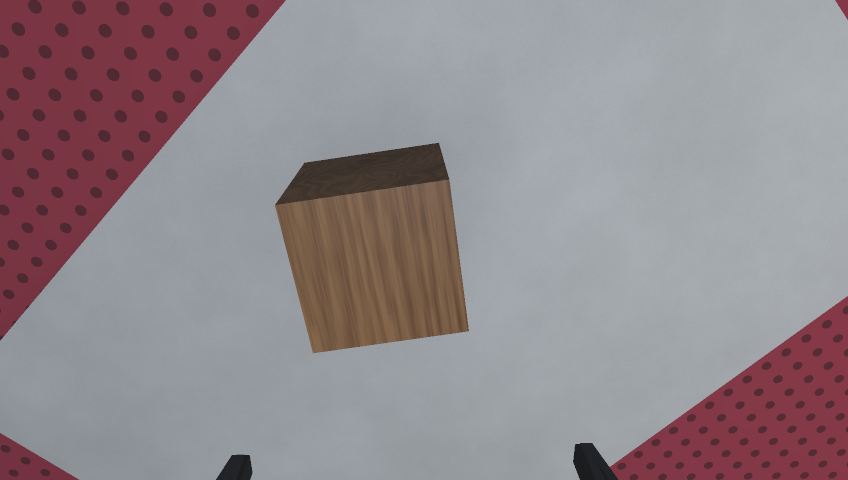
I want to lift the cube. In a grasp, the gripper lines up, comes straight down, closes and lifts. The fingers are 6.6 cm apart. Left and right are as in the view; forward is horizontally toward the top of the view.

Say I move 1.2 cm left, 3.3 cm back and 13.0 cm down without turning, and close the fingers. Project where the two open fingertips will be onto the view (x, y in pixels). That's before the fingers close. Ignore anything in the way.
[309, 302] and [457, 298]

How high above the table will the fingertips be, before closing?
1.5 cm

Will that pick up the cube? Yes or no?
No

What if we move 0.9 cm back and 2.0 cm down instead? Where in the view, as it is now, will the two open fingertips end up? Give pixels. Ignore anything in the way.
[277, 430] and [546, 421]
